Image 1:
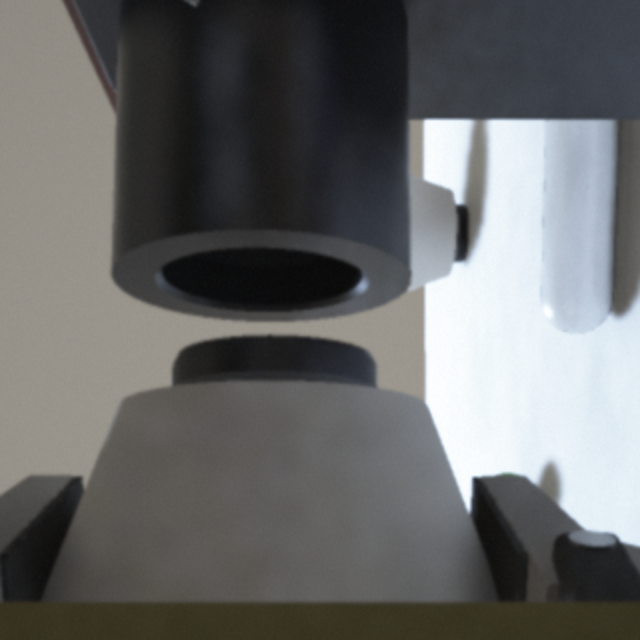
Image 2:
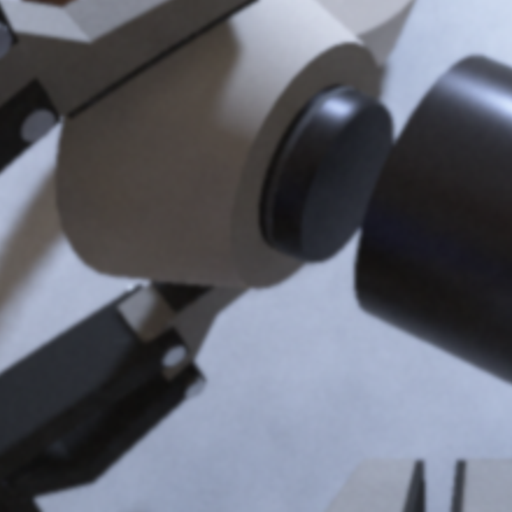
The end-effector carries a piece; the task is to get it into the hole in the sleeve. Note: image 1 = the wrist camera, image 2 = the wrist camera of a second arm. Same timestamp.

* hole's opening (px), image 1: [262, 283]
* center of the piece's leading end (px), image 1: [275, 358]
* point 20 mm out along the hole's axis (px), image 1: [261, 425]
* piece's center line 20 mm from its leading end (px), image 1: [274, 508]
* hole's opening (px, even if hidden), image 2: [429, 186]
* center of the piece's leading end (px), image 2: [349, 184]
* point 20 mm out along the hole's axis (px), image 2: [315, 137]
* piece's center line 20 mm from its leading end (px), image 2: [242, 138]
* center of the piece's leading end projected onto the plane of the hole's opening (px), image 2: [416, 214]
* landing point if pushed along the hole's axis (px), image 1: [276, 274]
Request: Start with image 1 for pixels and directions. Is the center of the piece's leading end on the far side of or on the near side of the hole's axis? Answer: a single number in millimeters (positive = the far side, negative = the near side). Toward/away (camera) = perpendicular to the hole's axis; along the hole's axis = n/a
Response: -4
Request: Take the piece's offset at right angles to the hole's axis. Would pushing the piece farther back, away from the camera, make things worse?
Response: No
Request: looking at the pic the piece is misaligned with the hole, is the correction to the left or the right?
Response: to the left
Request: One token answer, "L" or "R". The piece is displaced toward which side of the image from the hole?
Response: R
